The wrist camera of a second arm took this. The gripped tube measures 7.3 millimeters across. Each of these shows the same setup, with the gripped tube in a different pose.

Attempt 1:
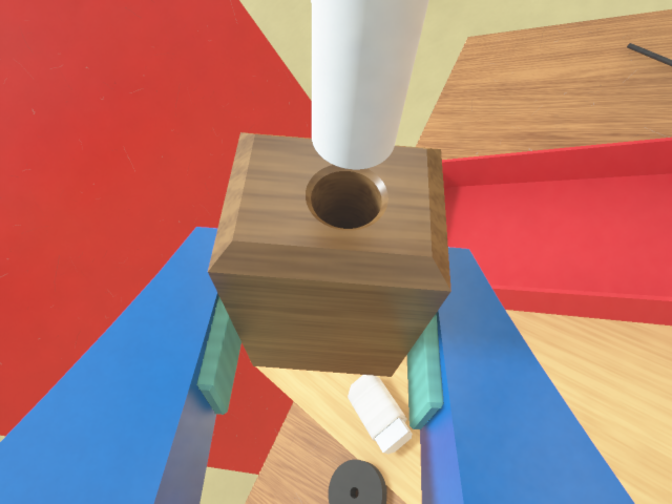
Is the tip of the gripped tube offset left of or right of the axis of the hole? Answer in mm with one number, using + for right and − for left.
0.0
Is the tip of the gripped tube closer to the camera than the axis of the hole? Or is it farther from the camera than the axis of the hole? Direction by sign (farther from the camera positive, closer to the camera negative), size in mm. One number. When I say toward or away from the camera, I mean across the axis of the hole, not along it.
0.0
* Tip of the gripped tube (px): [353, 136]

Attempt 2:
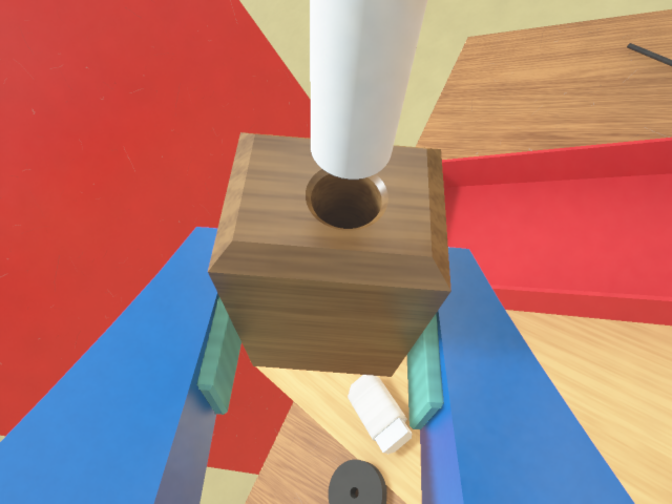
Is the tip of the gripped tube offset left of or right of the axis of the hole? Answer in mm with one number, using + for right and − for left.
-0.1
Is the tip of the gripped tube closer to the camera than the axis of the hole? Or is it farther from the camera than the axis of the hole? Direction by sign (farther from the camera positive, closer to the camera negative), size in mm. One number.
0.0
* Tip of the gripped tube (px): [351, 146]

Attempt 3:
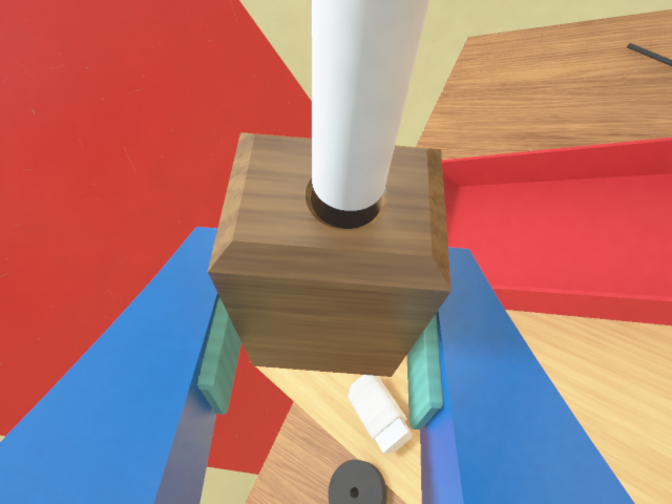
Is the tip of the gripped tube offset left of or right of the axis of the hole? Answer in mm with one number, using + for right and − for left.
0.0
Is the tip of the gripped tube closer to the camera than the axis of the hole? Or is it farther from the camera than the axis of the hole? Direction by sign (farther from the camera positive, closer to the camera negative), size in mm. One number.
0.0
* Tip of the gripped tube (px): [348, 180]

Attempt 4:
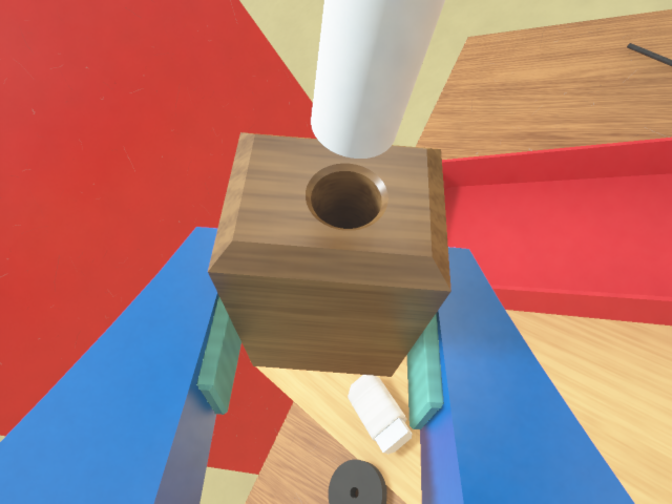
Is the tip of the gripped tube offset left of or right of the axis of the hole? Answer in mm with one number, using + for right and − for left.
-0.1
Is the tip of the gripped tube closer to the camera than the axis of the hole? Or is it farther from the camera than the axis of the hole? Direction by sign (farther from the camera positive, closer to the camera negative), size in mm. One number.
0.0
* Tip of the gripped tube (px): [354, 124]

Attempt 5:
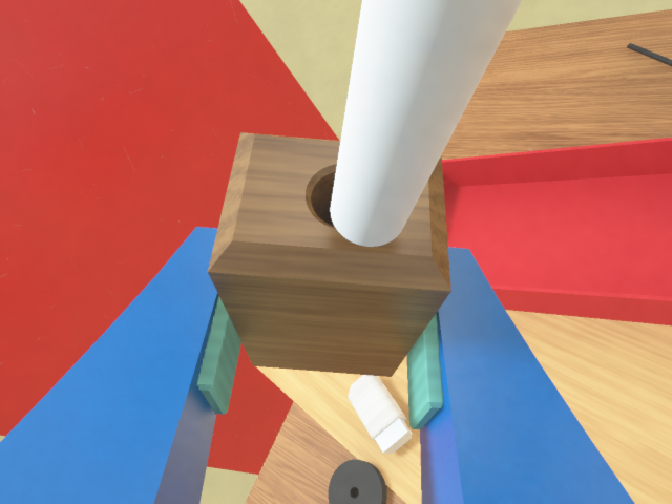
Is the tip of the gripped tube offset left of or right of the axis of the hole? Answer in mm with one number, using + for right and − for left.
2.4
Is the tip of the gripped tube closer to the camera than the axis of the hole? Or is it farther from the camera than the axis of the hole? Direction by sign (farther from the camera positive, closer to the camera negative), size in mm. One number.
-3.4
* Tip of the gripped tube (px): [368, 211]

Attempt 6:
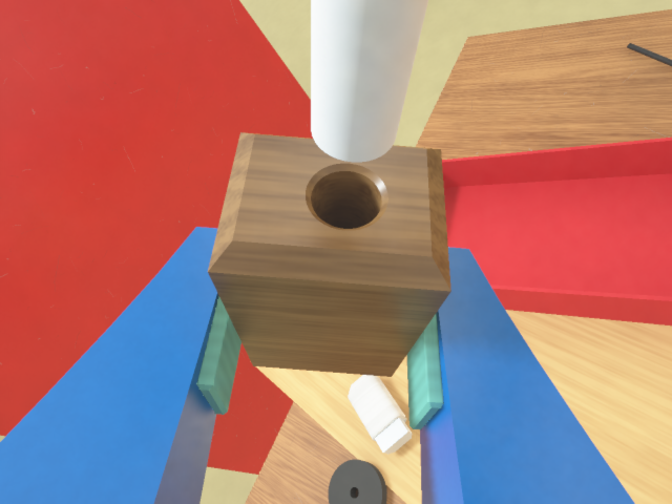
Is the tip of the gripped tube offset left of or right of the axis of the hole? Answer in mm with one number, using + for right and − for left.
0.0
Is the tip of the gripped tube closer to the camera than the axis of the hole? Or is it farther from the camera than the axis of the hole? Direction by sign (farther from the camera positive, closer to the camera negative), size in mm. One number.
0.0
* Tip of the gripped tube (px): [353, 129]
